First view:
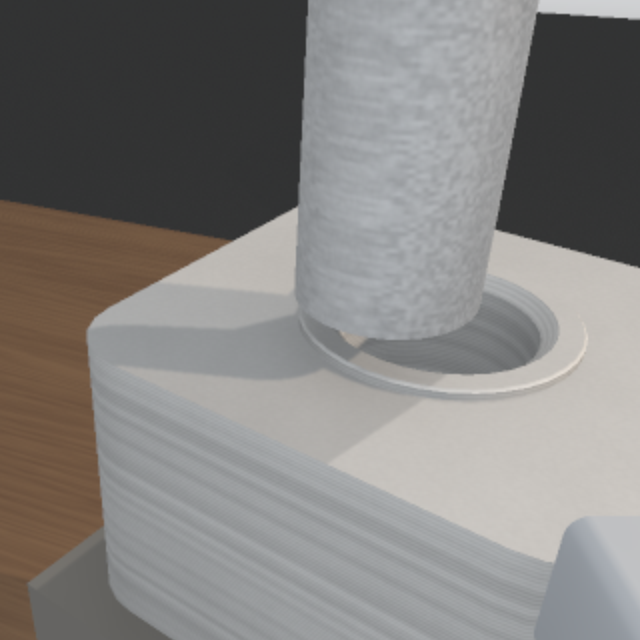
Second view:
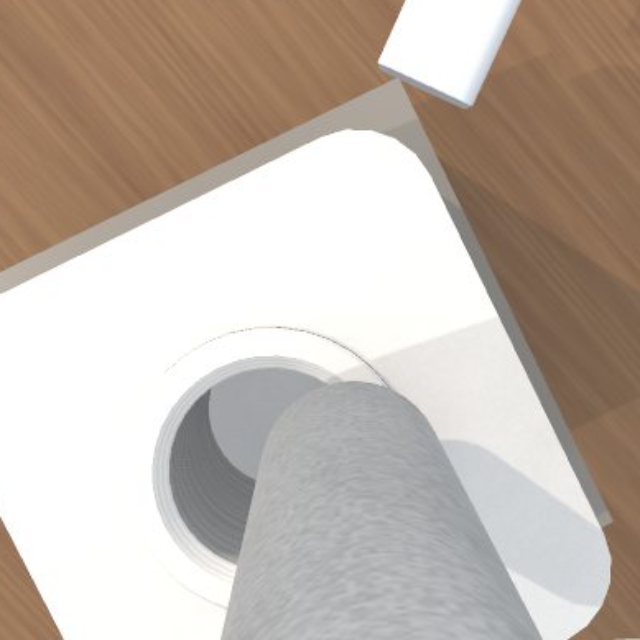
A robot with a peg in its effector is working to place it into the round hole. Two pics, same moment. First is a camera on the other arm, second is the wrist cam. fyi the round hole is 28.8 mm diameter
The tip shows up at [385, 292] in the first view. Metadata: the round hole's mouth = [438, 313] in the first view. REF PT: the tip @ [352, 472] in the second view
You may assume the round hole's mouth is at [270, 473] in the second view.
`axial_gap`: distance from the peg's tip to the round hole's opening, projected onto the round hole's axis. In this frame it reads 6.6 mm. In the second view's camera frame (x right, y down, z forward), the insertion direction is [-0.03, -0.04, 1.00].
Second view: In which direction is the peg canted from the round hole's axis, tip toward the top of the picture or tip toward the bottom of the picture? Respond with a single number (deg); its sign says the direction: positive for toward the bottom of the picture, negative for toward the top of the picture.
0.3
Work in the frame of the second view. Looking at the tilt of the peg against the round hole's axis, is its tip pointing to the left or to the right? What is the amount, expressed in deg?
Left, 1.4°
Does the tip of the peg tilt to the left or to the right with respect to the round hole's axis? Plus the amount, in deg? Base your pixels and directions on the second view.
Left, 1.4°
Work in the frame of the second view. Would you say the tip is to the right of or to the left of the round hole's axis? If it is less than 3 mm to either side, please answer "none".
Right
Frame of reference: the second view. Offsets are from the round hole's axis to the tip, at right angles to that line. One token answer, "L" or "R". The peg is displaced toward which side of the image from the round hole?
R
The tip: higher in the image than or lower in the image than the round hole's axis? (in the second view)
Higher
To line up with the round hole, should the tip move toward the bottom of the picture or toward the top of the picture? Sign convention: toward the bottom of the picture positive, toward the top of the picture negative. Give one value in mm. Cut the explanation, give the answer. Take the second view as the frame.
1.7
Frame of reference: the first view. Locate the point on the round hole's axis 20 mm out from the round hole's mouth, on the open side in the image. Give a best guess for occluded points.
[463, 178]
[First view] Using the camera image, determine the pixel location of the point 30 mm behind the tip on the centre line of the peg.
[413, 57]
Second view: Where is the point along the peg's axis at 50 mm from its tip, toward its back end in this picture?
[371, 617]
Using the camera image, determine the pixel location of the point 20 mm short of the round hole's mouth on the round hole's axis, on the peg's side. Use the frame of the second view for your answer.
[259, 515]
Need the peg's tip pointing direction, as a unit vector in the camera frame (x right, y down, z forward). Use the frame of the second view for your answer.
[-0.06, -0.04, 1.00]
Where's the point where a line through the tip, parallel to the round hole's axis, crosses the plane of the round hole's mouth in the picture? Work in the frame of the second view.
[352, 460]
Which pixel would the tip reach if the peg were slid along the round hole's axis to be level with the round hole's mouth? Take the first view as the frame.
[379, 335]
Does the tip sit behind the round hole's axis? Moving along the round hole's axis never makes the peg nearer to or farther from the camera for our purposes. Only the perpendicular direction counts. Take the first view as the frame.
No
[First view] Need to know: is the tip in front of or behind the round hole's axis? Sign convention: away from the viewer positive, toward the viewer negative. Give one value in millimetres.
-8.6
